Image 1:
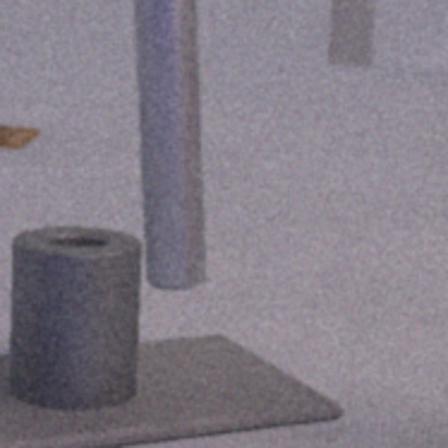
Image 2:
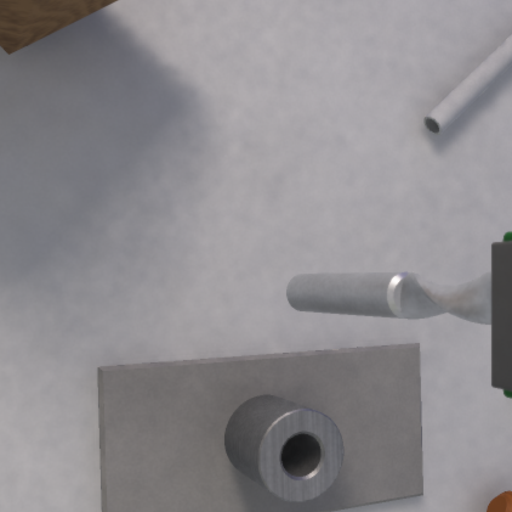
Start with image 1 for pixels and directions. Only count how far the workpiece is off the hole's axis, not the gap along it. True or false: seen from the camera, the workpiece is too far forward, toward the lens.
True
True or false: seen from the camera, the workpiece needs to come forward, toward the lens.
False
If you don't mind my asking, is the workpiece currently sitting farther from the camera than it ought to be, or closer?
closer
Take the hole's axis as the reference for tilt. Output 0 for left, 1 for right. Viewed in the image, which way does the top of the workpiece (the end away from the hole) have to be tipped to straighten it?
1
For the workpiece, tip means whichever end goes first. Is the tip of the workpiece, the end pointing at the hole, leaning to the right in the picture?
Yes
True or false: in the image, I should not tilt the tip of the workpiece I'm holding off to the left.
False
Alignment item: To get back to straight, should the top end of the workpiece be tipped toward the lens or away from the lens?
The top end should be tipped 2° away from the lens.
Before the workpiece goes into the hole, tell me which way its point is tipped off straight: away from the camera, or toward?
Away
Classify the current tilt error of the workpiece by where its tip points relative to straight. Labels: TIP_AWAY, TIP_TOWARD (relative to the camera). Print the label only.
TIP_AWAY
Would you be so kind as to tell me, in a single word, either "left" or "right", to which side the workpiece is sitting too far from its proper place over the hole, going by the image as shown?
right
